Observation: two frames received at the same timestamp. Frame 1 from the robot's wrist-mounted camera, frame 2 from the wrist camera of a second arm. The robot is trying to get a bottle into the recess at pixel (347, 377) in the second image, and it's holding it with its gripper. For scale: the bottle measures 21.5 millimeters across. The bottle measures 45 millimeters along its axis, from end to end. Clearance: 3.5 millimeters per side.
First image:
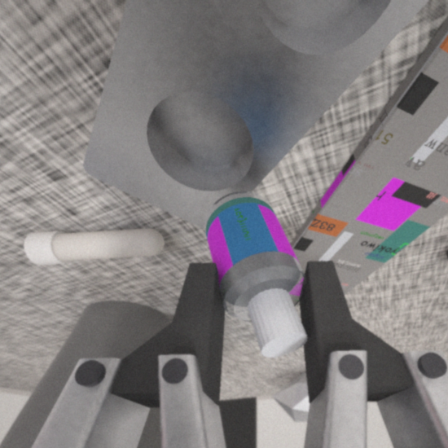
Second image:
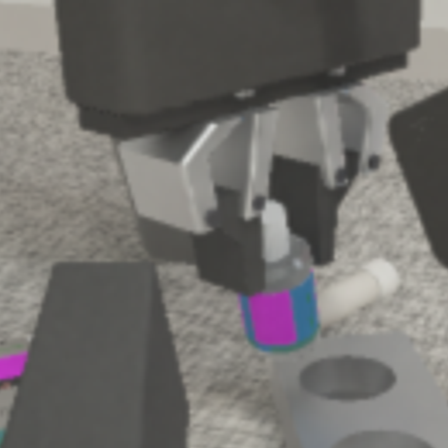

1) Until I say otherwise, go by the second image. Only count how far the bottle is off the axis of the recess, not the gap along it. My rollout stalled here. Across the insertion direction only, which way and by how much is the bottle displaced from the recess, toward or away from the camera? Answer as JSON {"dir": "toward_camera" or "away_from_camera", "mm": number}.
{"dir": "away_from_camera", "mm": 4.2}

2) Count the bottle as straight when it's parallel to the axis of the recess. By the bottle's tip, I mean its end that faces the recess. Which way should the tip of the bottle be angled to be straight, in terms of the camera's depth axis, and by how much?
Toward the camera, 16°

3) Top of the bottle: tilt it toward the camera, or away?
Away

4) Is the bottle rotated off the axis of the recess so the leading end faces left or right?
right

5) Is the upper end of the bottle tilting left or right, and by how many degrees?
Left, 5 degrees

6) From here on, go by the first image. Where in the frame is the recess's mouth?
(202, 149)

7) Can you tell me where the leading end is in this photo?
(238, 218)

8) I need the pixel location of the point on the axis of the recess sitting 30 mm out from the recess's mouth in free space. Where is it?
(189, 232)

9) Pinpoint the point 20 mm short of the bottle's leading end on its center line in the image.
(255, 264)

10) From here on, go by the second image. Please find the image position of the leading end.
(284, 340)

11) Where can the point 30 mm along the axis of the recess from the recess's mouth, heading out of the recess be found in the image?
(347, 281)

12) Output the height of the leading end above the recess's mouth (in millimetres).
9.9

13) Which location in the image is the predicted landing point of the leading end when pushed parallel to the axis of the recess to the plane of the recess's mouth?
(285, 371)

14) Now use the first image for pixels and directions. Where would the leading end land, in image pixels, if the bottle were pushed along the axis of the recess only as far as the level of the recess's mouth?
(239, 196)

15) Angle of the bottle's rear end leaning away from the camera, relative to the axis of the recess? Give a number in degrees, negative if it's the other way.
-9

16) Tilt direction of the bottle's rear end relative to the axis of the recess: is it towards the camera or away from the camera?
towards

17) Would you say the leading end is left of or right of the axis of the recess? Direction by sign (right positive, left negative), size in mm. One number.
12.0

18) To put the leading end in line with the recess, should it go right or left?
left
